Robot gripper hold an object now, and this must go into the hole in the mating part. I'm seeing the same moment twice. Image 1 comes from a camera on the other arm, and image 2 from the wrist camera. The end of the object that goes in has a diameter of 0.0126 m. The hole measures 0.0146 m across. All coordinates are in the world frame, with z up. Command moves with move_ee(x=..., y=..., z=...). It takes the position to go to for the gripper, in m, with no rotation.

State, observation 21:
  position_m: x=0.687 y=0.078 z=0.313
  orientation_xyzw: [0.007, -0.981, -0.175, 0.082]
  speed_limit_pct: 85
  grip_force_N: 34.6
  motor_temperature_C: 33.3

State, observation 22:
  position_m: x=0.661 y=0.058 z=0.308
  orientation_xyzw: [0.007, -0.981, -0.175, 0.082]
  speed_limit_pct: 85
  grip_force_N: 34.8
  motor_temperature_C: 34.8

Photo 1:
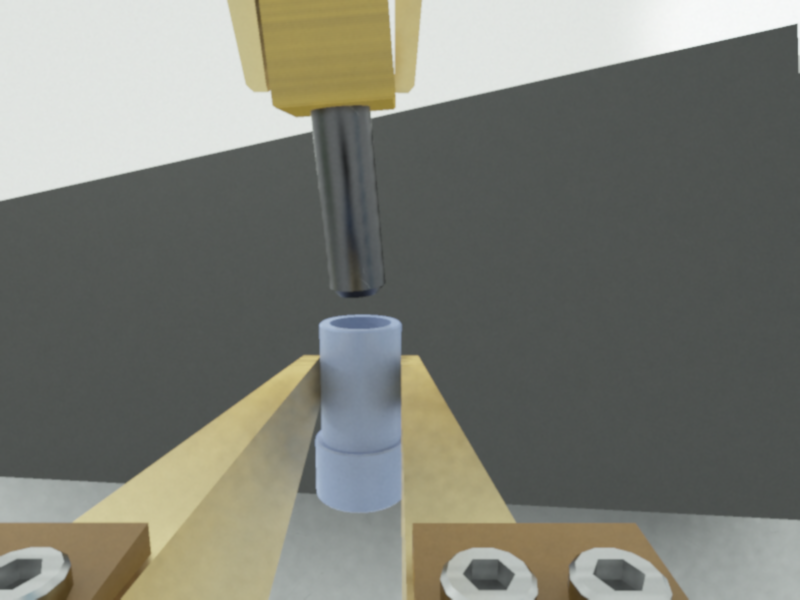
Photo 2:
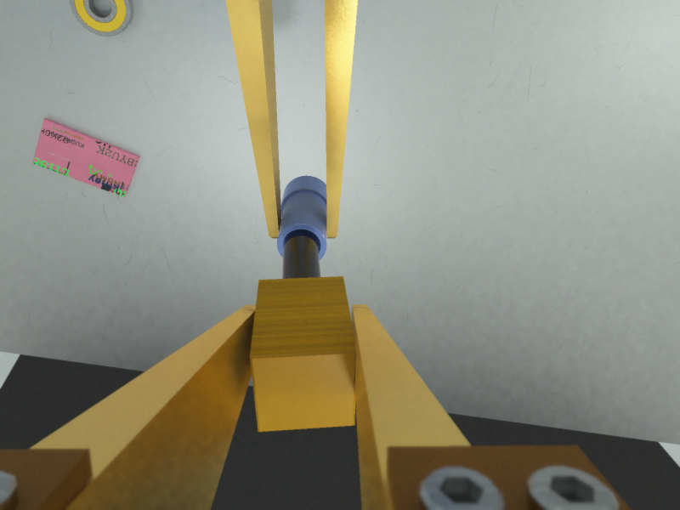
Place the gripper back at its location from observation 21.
move_ee(x=0.687, y=0.078, z=0.313)

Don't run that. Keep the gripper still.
move_ee(x=0.661, y=0.058, z=0.308)
